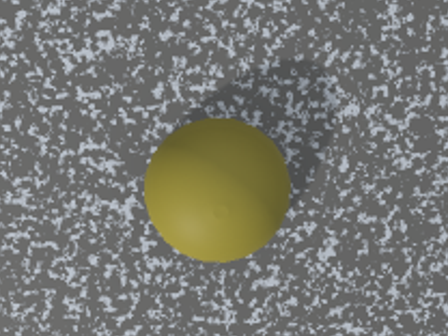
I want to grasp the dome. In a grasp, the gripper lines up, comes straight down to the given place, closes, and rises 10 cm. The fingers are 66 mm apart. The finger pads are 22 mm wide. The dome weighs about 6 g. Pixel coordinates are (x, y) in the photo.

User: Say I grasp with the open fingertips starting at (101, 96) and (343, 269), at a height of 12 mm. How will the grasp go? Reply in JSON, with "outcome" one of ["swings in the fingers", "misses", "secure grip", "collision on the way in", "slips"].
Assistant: {"outcome": "slips"}
